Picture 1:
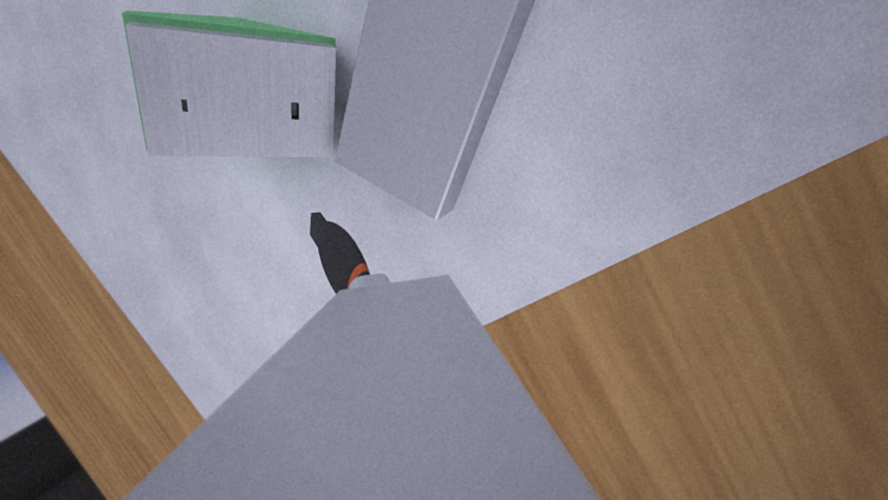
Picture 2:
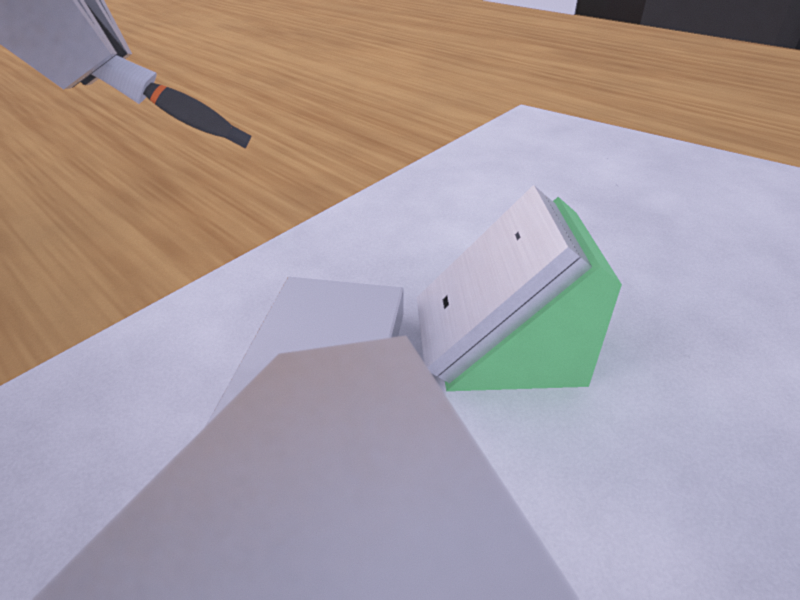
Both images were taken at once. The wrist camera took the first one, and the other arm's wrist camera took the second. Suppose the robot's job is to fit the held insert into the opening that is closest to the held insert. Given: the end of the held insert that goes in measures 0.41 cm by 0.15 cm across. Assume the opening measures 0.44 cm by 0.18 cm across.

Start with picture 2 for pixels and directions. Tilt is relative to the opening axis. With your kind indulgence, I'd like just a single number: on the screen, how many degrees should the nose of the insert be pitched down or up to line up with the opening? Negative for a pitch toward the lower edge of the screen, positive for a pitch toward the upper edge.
-7°

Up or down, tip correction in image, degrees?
Down 7°

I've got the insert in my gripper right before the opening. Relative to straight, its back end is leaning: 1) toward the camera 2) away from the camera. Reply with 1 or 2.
2

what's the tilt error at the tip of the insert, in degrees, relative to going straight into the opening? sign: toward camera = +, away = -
+4°

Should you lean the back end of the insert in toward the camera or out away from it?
toward

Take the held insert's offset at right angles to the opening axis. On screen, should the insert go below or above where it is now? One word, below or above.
below
